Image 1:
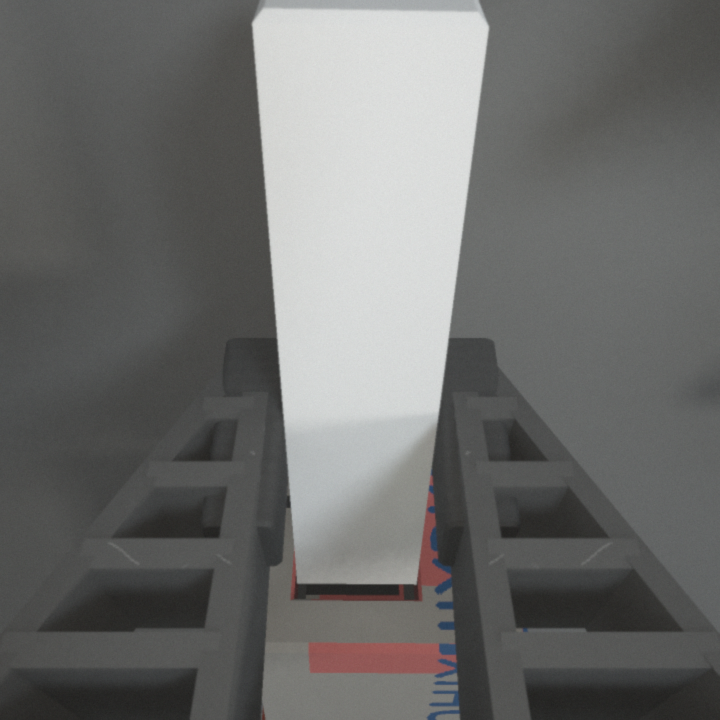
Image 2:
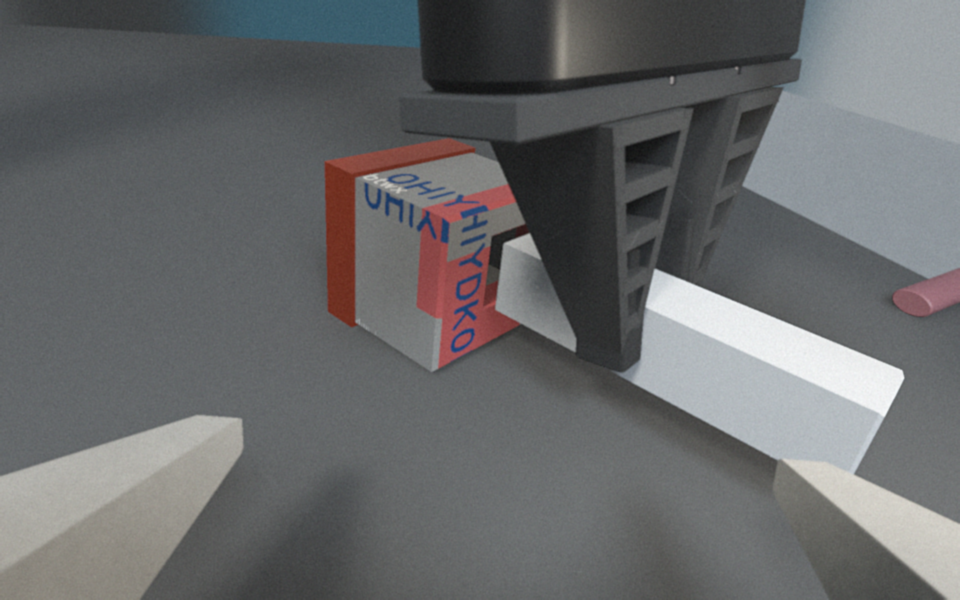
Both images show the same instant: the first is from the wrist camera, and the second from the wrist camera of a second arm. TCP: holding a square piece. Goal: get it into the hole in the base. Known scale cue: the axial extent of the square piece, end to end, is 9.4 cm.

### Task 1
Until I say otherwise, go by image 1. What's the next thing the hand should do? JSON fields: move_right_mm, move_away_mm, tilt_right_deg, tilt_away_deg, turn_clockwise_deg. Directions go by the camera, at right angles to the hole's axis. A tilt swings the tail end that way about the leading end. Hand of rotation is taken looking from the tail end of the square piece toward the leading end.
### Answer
{"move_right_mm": 0.0, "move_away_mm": 0.1, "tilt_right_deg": 0, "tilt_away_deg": 0, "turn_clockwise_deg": 0}
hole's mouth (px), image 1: [356, 543]
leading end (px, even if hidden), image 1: [356, 535]
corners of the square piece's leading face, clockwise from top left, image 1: [308, 494], [405, 495], [410, 582], [303, 581]
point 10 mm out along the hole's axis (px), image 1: [357, 511]
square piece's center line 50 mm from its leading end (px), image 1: [361, 329]
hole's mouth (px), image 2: [513, 263]
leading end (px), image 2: [520, 266]
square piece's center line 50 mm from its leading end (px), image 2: [679, 340]
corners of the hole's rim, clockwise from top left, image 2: [492, 237], [541, 219], [531, 285], [484, 308]
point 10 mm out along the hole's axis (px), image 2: [540, 276]
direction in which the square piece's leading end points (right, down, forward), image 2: [-0.75, -0.39, 0.54]
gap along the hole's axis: 2.7 mm
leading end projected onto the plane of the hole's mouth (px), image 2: [513, 262]
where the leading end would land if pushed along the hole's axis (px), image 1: [356, 544]
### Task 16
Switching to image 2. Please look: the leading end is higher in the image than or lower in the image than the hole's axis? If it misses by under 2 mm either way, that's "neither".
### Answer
neither
